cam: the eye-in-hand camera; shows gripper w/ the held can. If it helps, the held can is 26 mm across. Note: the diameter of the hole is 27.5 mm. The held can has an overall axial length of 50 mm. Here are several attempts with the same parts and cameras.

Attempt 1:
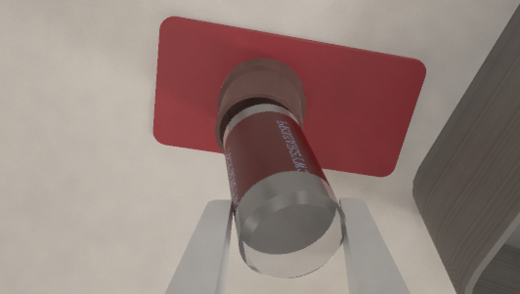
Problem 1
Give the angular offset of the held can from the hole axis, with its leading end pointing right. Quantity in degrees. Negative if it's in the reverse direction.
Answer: -12

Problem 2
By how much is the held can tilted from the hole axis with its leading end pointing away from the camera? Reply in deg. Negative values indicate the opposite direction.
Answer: 0

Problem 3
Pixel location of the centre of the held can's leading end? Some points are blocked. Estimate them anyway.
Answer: (261, 136)

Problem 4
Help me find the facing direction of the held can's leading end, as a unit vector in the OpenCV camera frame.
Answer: [-0.22, -0.41, 0.88]

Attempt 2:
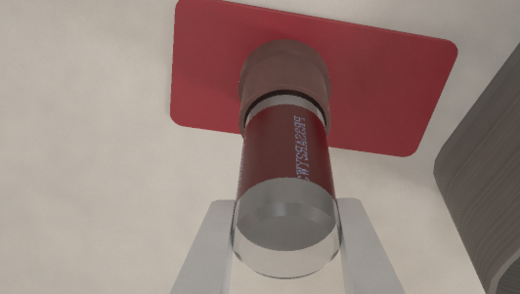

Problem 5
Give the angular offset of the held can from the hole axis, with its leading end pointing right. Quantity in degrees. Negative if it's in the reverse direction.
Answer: 0

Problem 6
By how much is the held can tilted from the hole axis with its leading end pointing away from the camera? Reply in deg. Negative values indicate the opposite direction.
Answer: 0

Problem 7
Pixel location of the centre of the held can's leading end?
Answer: (285, 125)

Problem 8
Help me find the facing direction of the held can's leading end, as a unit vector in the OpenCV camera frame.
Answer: [-0.02, -0.52, 0.85]

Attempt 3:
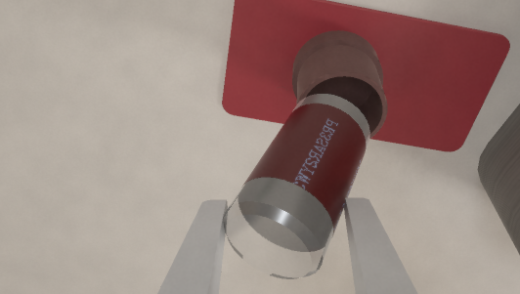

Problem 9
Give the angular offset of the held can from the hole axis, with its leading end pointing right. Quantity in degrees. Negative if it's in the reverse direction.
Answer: 21

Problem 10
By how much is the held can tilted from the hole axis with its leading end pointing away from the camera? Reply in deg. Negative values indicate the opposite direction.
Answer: -1

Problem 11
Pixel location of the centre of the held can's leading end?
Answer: (332, 124)

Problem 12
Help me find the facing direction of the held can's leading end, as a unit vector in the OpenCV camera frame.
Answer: [0.37, -0.54, 0.76]

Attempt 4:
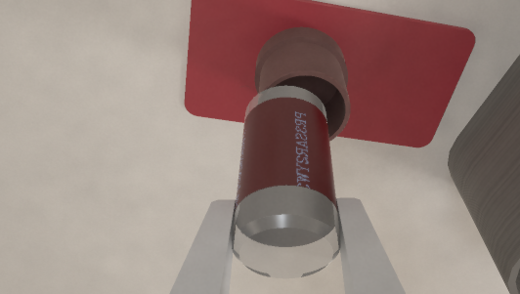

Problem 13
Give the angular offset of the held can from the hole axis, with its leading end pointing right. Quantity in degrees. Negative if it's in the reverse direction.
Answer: 1

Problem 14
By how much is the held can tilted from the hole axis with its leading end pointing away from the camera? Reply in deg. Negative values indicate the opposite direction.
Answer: -8

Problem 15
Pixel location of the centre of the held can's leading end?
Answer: (285, 113)

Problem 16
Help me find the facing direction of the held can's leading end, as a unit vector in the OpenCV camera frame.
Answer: [-0.01, -0.64, 0.77]

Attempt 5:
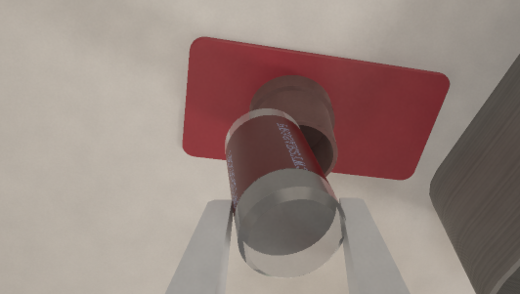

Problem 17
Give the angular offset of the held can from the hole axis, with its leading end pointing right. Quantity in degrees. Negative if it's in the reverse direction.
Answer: -9

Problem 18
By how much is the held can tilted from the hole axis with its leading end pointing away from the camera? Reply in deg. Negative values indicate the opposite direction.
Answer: 8

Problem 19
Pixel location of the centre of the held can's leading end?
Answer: (263, 141)

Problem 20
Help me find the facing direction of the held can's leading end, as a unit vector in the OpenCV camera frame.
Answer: [-0.20, -0.36, 0.91]

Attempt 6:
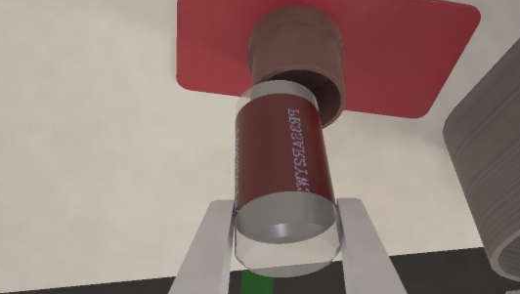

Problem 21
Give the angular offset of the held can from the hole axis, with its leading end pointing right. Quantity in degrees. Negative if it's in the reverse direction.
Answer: -4

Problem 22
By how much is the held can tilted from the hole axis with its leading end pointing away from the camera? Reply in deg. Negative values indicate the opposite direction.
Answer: -2

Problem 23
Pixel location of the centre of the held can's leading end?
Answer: (276, 105)

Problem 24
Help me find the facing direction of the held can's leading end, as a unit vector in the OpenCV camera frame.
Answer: [-0.09, -0.71, 0.70]

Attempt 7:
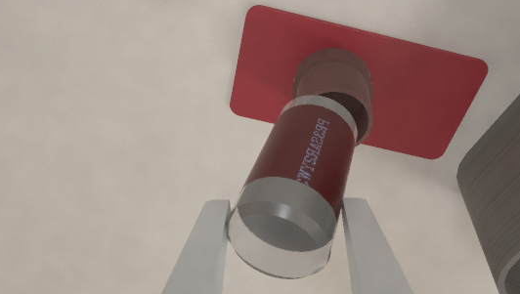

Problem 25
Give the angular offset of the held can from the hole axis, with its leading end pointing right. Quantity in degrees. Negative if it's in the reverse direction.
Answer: 11

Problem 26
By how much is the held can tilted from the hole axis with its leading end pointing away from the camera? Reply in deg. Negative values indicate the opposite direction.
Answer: 0

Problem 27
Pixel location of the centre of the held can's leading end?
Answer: (318, 125)

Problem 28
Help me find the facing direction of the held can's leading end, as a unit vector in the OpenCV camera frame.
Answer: [0.26, -0.52, 0.82]

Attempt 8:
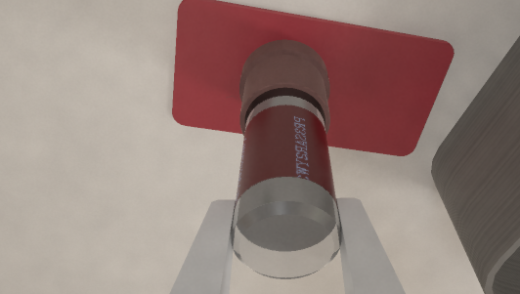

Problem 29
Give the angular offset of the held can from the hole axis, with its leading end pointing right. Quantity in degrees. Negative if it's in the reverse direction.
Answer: 0

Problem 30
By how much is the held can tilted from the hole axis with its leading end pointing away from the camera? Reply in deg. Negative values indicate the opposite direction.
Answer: 0

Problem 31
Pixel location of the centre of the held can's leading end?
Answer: (285, 126)

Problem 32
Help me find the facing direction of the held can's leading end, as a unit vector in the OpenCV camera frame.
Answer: [-0.02, -0.51, 0.86]
